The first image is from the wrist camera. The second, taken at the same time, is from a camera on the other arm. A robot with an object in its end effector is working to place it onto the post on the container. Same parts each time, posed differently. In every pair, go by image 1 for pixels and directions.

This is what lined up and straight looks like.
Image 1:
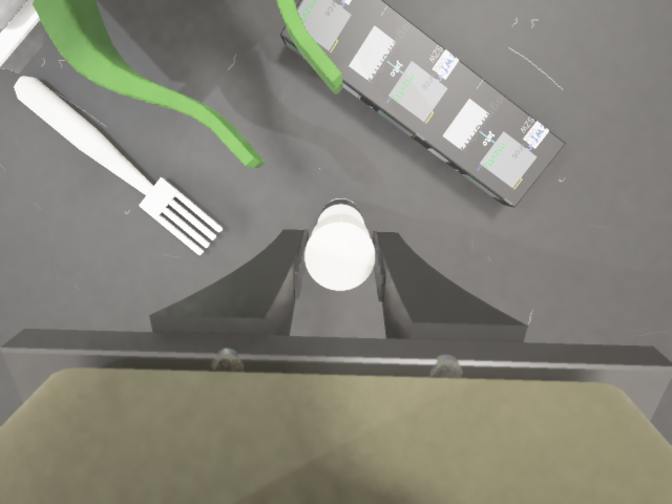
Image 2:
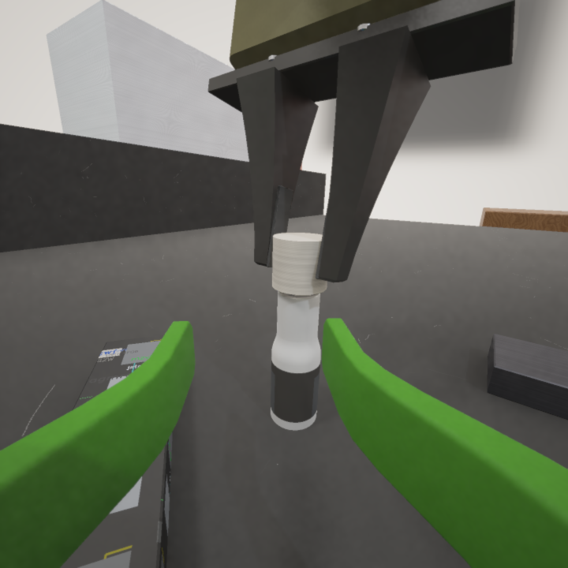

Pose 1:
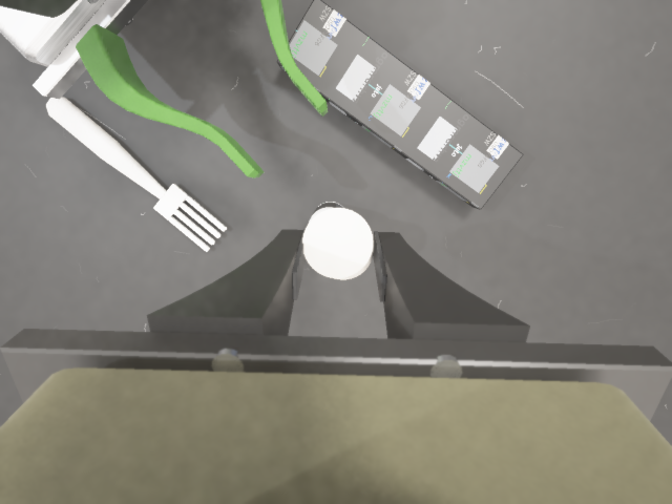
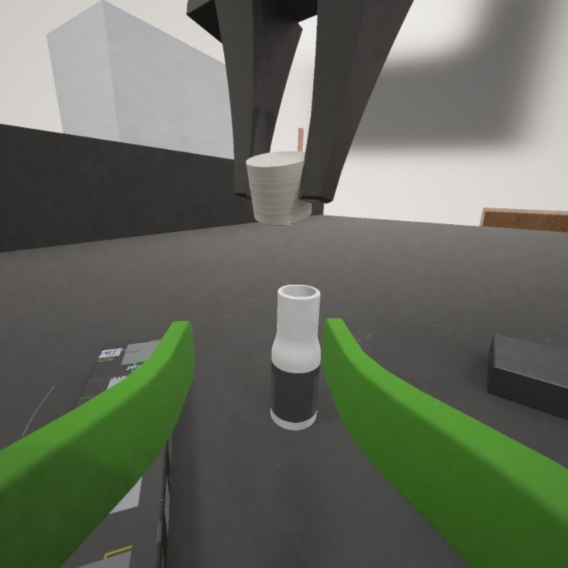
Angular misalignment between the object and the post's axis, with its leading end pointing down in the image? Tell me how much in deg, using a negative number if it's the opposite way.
18
